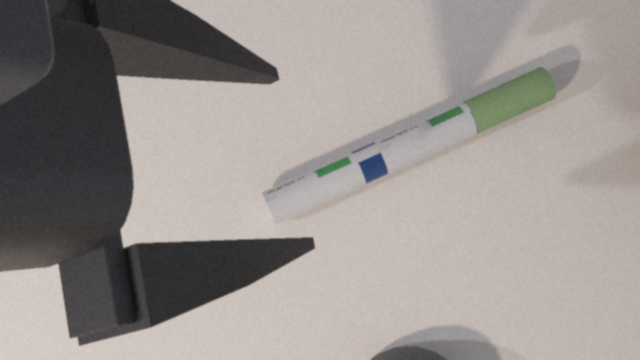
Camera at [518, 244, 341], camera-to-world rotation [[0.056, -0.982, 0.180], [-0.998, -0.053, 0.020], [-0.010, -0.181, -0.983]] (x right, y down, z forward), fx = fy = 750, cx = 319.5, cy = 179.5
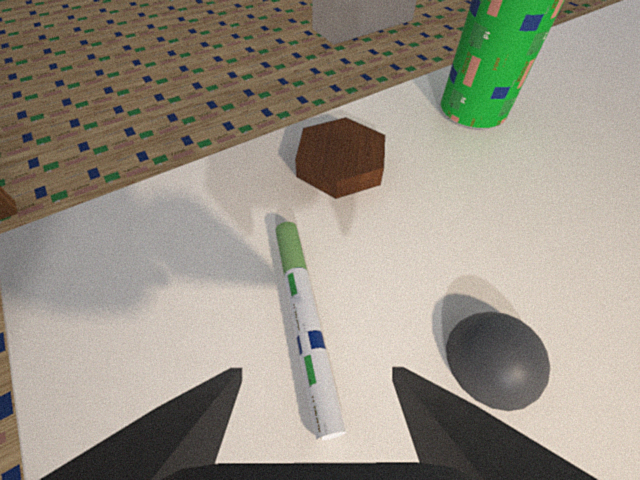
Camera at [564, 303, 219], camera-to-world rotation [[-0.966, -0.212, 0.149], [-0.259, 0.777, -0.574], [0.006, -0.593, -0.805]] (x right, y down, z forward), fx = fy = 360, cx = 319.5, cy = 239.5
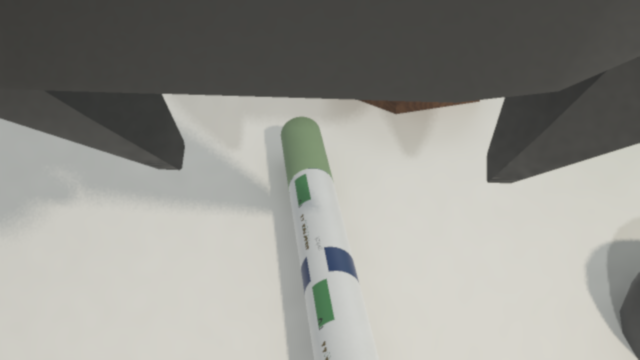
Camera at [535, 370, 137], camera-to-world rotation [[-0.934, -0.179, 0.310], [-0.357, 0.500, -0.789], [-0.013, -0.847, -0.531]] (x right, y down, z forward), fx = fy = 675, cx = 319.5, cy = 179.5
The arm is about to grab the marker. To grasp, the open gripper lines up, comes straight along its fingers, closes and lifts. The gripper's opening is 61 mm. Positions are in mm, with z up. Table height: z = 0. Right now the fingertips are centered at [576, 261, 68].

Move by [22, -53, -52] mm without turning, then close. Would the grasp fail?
Yes

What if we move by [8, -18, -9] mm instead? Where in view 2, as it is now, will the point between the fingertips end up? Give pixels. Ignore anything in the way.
[310, 334]

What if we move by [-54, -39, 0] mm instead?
[456, 320]
